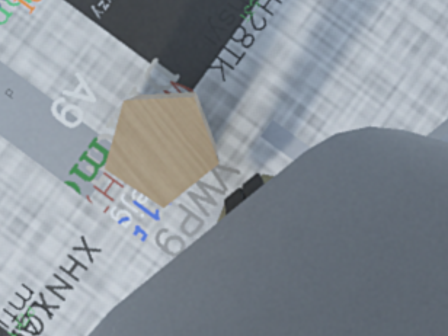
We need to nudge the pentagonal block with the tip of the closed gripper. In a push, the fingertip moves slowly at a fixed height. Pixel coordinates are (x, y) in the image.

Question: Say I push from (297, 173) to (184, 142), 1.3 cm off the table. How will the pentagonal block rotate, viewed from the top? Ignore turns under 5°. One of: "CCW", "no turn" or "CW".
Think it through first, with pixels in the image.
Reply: In the image, it goes mostly left.
The center of mass is at (165, 139).
The push's line passes through the center of mass.
Pushing left, through the center of mass, slides it with almost no turn.
Answer: no turn
